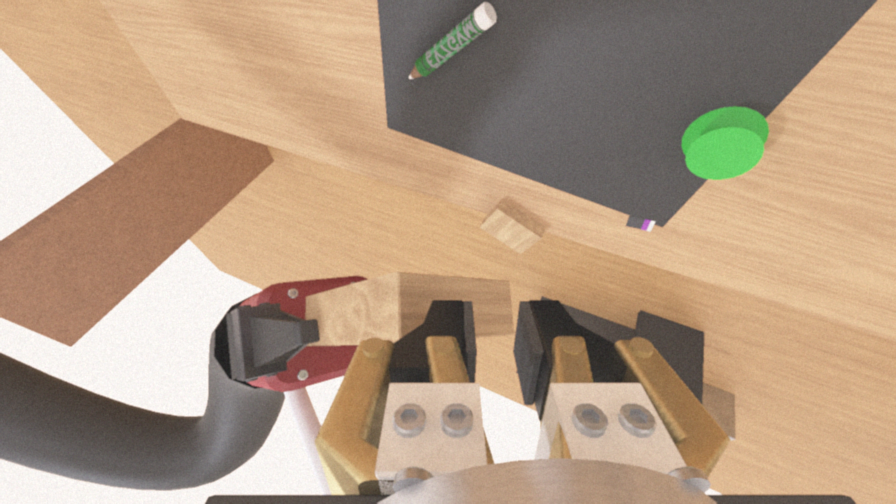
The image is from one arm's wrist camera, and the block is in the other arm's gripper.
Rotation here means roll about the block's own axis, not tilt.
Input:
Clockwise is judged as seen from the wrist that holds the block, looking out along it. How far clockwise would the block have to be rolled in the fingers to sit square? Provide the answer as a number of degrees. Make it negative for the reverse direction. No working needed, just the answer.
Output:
8
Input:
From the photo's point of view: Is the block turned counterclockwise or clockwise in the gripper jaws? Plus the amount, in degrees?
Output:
8° clockwise
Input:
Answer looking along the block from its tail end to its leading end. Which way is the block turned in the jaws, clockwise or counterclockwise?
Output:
Counterclockwise
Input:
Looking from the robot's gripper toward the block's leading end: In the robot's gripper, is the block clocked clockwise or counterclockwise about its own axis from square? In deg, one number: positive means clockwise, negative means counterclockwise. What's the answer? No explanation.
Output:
-8
